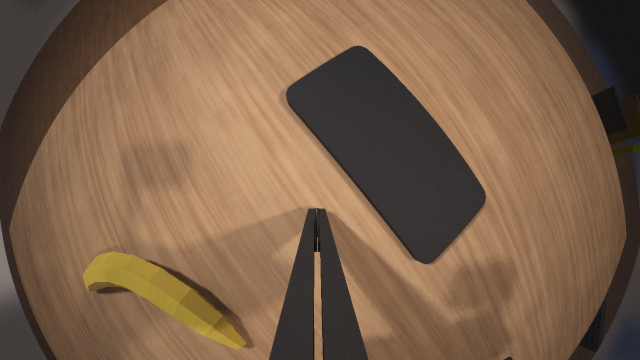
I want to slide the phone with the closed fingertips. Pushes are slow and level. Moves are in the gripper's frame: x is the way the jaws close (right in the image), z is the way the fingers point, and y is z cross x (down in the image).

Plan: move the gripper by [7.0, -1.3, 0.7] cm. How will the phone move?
It slides, and turns counterclockwise by about 25° (seen from above).
